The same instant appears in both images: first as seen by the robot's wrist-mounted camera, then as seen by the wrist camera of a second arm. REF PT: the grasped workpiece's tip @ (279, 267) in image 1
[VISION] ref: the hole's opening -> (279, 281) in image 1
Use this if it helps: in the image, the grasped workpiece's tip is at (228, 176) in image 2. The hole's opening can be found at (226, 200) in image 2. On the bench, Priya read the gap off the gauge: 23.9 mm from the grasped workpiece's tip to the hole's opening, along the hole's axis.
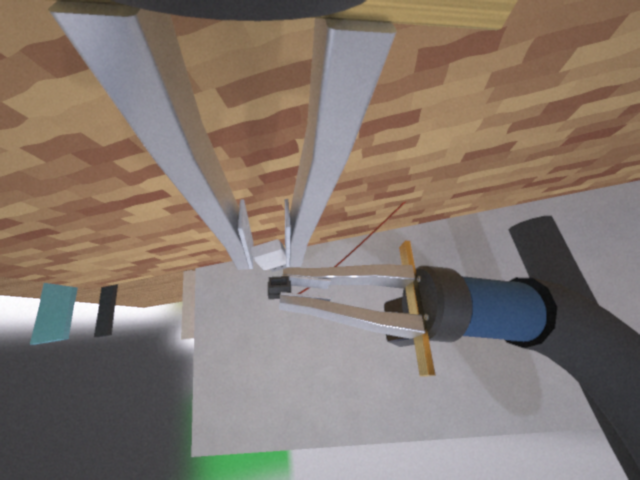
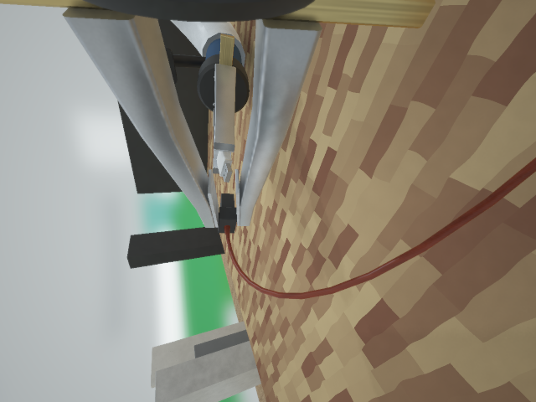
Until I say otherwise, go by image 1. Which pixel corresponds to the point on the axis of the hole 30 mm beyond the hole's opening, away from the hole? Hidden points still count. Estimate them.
(277, 265)
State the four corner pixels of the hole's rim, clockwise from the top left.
(271, 279), (286, 278), (287, 284), (271, 285)
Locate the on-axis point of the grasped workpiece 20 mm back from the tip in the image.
(273, 258)
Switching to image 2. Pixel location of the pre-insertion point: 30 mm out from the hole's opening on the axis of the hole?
(226, 172)
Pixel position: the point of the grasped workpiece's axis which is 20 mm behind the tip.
(224, 163)
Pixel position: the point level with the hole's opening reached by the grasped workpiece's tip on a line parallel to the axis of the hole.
(228, 199)
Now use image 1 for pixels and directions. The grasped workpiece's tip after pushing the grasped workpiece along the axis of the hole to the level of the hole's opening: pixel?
(280, 279)
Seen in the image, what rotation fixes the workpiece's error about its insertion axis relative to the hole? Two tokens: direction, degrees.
clockwise 11
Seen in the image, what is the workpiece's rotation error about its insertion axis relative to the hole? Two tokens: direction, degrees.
anticlockwise 11
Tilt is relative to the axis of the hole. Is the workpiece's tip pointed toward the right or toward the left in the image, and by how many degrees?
Toward the right, 11°
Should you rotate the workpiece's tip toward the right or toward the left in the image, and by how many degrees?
Toward the left, 11°
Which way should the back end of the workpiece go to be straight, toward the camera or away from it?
Away from the camera, by 8°.
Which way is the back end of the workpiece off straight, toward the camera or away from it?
Toward the camera, by 8°.
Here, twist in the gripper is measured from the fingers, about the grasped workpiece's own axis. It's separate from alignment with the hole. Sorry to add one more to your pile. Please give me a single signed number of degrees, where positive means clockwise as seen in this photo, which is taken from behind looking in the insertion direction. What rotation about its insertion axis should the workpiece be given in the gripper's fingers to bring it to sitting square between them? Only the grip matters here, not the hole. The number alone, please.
12
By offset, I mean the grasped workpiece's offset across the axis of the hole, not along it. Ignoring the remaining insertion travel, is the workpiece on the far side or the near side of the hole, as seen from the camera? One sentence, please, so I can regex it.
It is on the far side.
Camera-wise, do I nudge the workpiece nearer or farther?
nearer
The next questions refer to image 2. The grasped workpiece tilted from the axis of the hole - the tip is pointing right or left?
right
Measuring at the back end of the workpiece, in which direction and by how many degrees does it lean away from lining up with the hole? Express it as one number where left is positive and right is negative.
+9°
